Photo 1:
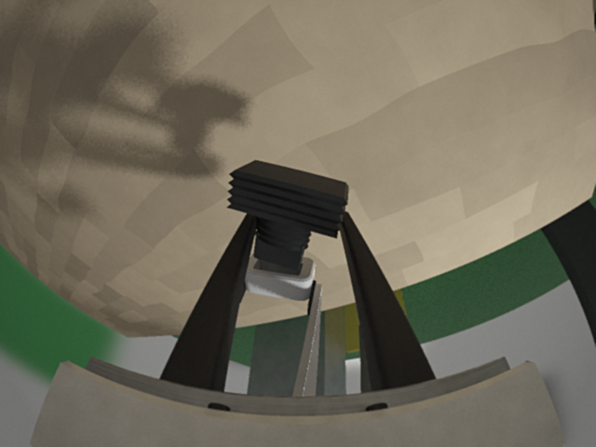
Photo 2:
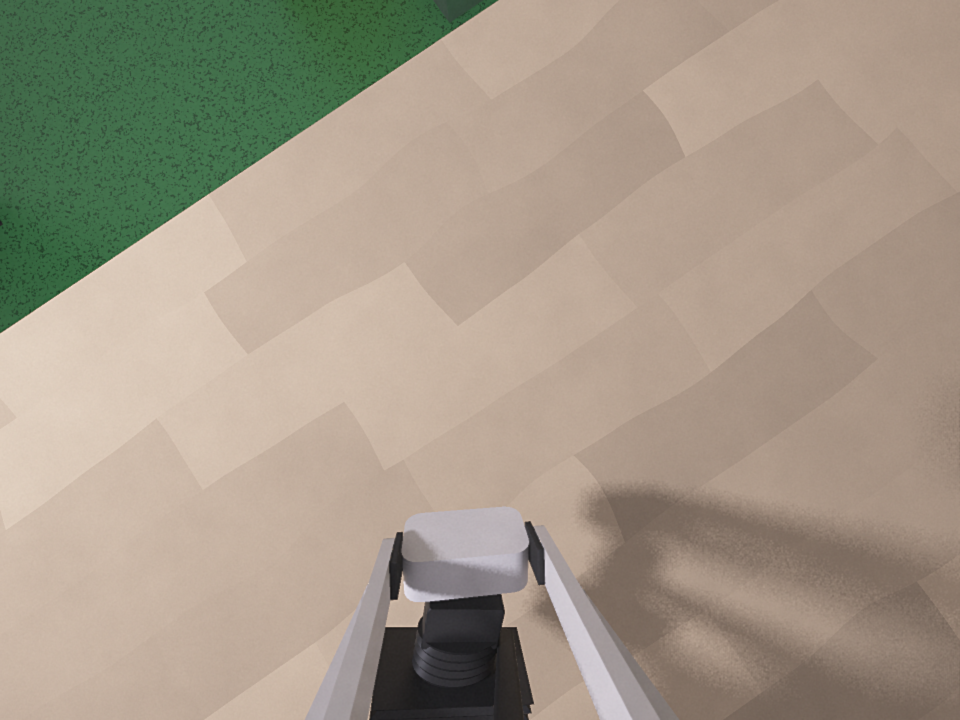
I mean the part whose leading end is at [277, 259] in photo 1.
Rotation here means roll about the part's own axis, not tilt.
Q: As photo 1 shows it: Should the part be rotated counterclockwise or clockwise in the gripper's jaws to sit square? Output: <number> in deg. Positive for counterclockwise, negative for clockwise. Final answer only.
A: +13
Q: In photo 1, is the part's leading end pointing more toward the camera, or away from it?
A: Away
